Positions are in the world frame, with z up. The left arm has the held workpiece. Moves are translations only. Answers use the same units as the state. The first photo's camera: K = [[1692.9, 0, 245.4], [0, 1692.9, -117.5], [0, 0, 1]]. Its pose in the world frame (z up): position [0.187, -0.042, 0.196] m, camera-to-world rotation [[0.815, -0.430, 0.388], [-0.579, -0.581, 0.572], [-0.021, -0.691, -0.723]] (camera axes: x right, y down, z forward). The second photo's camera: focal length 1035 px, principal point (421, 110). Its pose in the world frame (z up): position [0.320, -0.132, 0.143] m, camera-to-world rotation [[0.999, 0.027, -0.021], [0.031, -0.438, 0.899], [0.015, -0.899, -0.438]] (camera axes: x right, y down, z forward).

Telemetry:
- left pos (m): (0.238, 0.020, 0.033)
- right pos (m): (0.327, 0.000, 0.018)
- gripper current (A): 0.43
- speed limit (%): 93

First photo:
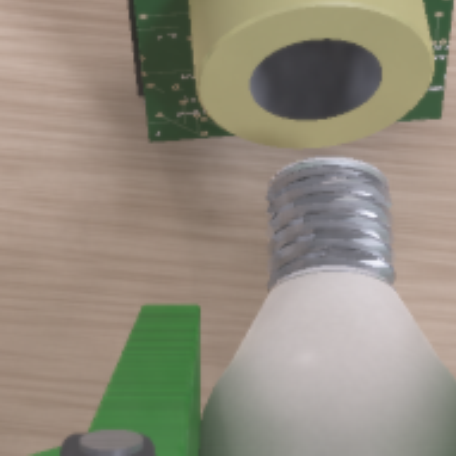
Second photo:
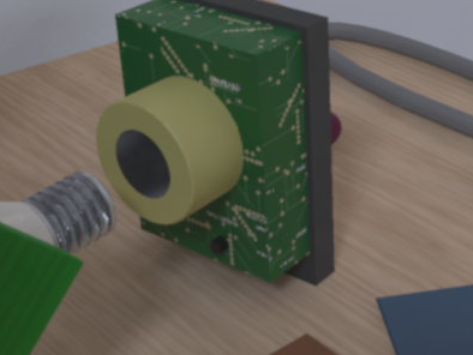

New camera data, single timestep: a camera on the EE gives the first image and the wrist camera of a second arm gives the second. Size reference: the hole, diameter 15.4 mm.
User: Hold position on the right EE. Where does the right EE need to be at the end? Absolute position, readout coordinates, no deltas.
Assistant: (0.327, 0.000, 0.018)
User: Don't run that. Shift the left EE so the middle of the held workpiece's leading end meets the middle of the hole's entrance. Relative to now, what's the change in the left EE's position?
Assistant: (0.007, 0.011, 0.002)
